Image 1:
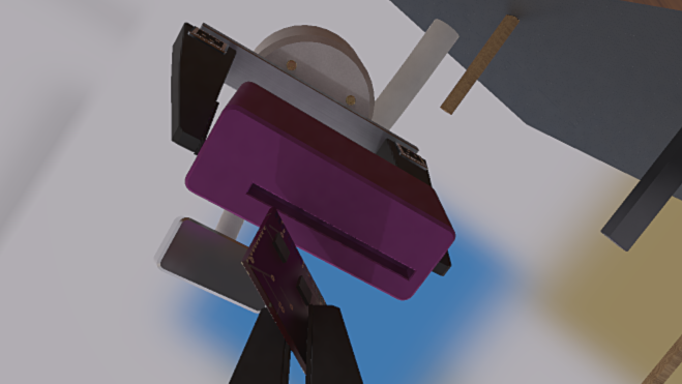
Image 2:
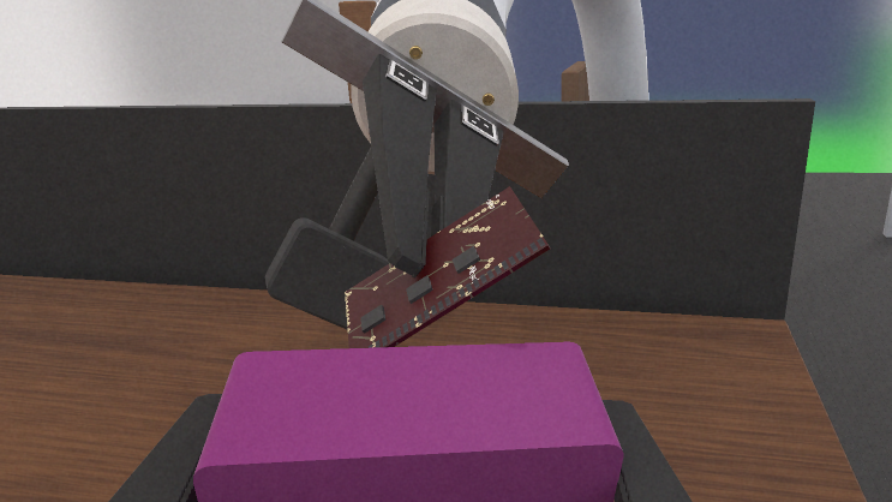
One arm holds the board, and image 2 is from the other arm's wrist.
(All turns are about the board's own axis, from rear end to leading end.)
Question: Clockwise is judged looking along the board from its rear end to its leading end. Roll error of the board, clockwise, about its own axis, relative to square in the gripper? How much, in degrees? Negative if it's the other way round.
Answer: -26
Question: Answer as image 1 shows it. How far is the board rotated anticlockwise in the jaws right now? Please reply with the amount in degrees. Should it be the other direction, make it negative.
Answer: +26
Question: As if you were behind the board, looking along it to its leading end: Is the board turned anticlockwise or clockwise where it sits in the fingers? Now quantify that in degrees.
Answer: 26° anticlockwise
